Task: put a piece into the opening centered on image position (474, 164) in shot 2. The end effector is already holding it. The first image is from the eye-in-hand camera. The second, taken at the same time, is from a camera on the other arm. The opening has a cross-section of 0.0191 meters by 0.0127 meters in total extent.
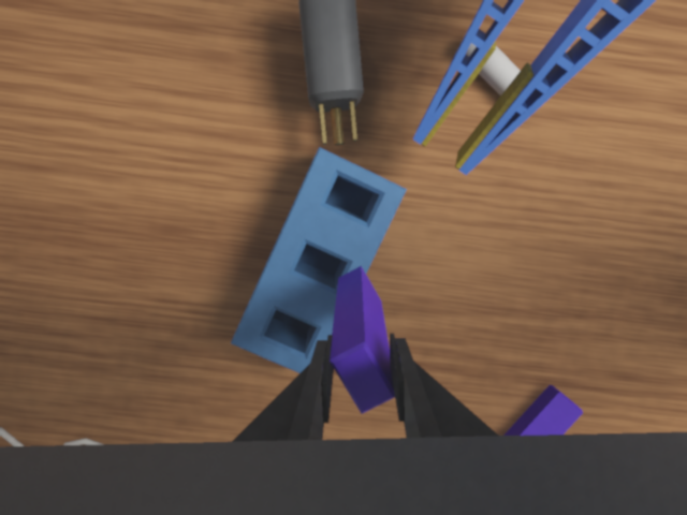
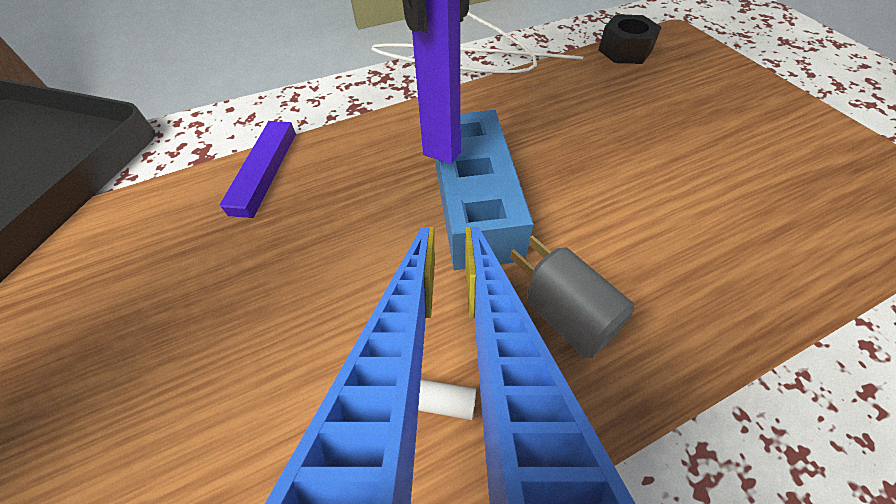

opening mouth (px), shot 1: [320, 267]
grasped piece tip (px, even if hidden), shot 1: [359, 288]
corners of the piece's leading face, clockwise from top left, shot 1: [341, 277], [360, 268], [377, 299], [359, 308]
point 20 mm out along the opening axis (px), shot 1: [319, 275]
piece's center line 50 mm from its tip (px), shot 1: [361, 334]
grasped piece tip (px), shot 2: [442, 155]
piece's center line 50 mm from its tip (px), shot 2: [437, 57]
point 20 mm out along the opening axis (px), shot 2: [475, 135]
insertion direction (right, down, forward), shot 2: [0.02, 0.57, 0.82]
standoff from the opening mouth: 9.5 mm
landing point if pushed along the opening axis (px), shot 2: [442, 168]
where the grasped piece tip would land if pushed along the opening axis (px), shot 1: [358, 284]

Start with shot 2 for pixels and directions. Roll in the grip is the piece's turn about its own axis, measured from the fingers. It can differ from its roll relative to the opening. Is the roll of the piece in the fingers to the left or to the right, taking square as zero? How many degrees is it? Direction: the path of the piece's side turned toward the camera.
right, 27 degrees

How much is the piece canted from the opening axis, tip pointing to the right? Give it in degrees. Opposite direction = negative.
0

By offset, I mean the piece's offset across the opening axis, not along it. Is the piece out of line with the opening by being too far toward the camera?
Yes

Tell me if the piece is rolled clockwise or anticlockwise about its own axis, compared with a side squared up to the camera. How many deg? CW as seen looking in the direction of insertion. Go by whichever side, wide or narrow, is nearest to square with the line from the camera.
clockwise, 30 degrees

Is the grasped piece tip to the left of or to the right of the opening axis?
left

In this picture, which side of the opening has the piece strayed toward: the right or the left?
It has strayed toward the left.

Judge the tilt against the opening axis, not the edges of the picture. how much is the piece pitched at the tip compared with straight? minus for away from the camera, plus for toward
+5°

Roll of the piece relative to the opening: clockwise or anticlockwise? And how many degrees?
clockwise, 36 degrees
